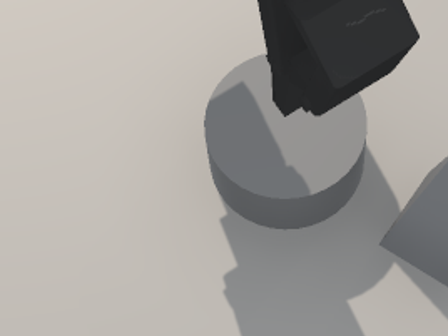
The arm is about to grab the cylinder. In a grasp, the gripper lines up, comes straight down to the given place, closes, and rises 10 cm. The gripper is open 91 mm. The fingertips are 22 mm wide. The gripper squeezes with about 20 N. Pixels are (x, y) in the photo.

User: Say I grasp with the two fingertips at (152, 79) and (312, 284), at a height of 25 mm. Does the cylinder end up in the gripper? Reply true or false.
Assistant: false
